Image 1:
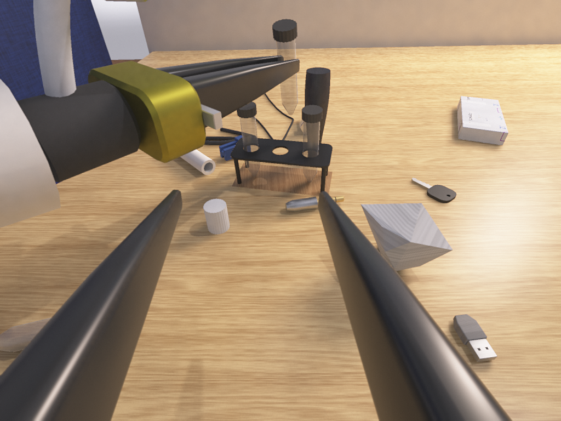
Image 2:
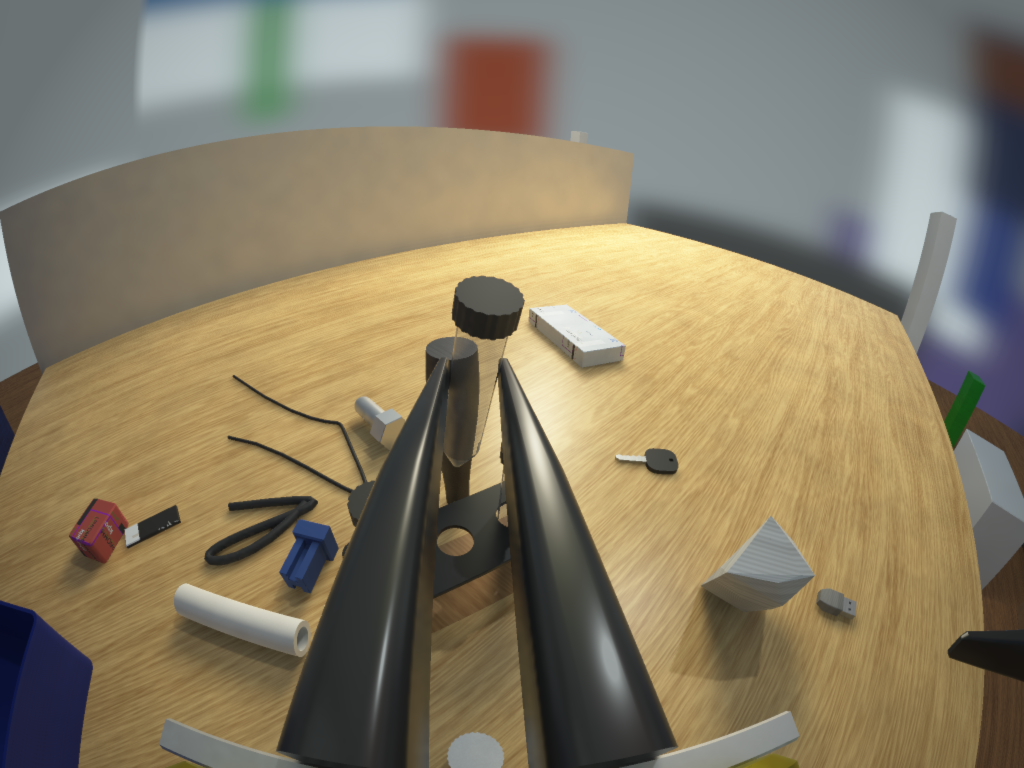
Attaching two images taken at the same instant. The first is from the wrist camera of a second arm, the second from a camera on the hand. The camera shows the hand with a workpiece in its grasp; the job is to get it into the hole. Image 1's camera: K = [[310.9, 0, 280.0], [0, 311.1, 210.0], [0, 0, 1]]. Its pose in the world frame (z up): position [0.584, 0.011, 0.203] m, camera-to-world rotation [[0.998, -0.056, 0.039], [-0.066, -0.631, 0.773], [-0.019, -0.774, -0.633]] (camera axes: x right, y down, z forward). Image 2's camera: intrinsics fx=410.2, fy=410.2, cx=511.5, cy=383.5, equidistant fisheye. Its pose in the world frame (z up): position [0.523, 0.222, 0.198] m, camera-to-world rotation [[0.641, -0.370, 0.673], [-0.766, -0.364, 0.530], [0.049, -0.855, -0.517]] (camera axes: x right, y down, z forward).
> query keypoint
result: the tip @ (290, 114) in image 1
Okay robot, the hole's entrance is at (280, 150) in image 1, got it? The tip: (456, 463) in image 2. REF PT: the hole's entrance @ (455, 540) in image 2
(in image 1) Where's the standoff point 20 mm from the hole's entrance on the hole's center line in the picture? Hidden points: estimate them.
(279, 133)
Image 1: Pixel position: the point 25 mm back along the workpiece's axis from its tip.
(289, 93)
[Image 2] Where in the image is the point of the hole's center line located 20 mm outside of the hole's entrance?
(455, 515)
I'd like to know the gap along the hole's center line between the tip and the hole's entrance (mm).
34.6
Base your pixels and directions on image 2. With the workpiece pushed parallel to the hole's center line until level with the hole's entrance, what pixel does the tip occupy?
(456, 510)
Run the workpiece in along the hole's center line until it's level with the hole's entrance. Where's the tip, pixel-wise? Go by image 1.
(291, 143)
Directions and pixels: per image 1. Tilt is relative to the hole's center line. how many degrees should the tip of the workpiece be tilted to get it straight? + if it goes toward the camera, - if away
+11°
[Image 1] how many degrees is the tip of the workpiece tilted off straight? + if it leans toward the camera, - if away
-11°
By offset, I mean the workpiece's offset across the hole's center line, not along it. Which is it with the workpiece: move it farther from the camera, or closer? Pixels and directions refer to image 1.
Move it closer to the camera, 12.9 mm.
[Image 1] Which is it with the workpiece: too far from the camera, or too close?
Too far from the camera, 12.9 mm.
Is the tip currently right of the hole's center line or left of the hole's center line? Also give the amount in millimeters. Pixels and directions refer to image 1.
12.1 mm right
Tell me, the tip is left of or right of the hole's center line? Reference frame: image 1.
Right
